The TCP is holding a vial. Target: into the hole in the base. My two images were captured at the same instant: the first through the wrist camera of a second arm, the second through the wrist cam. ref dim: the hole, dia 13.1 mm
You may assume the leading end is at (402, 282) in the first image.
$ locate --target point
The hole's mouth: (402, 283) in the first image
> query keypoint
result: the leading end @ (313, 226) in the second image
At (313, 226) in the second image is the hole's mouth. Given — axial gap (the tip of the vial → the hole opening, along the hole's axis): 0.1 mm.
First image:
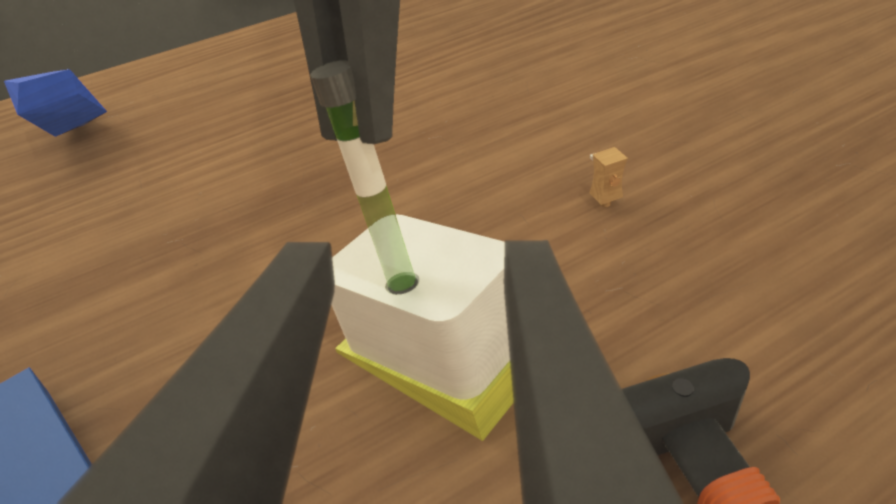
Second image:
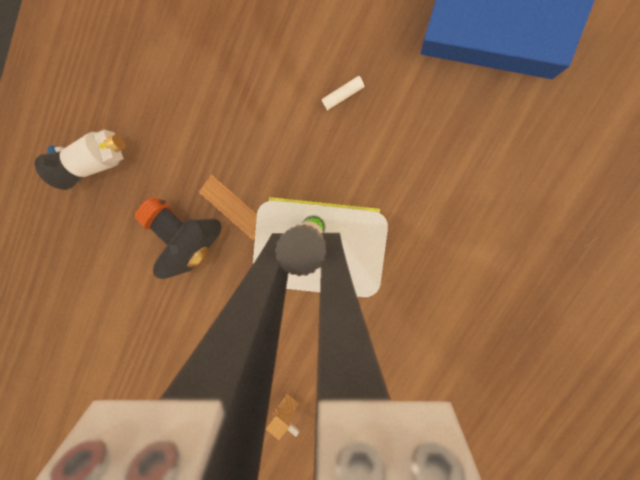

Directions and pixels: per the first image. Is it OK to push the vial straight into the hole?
Yes. It's lined up and straight, so guide it straight in.
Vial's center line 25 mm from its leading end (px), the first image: (386, 235)
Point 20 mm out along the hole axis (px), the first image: (389, 245)
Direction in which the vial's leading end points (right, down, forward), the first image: [0.22, 0.79, 0.57]
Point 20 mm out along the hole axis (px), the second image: (312, 229)
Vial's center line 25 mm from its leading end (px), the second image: (311, 230)
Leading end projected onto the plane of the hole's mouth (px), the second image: (313, 226)
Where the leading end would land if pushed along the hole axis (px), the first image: (402, 283)
